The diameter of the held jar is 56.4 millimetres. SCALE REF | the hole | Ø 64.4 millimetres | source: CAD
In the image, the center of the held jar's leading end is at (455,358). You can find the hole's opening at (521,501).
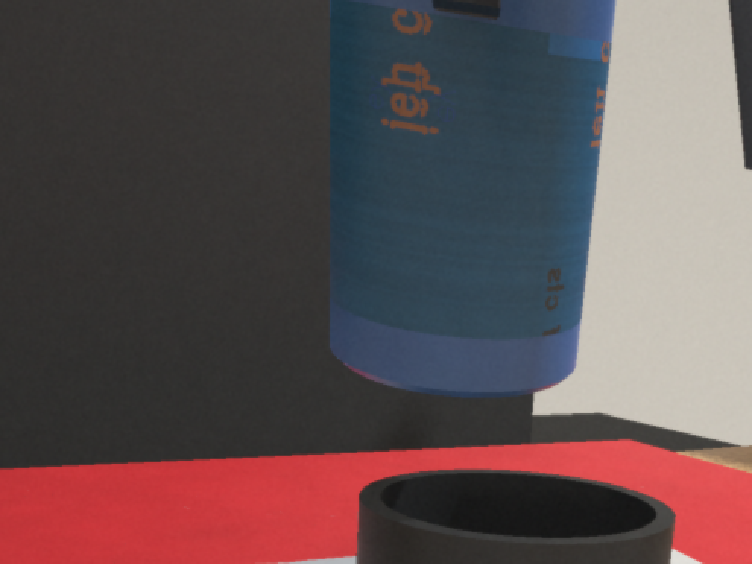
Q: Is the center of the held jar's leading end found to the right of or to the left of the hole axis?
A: Left
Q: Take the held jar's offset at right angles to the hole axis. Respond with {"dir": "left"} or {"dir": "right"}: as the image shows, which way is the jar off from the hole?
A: {"dir": "left"}
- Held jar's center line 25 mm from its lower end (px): (461,252)
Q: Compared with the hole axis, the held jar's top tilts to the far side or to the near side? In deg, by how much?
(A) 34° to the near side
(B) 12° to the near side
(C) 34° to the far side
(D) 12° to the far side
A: B
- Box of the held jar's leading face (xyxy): [339, 326, 566, 397]
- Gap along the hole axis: 31 mm
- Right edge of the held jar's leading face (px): (566,369)
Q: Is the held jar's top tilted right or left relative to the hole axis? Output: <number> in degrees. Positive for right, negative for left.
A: 0
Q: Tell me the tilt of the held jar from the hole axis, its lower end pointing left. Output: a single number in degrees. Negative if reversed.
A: 0
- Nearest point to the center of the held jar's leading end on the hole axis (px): (531,369)
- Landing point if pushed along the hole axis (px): (448,487)
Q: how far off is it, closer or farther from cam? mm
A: farther, 10 mm
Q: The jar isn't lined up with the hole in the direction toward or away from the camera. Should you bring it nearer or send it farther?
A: Nearer
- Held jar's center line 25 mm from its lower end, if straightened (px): (462,250)
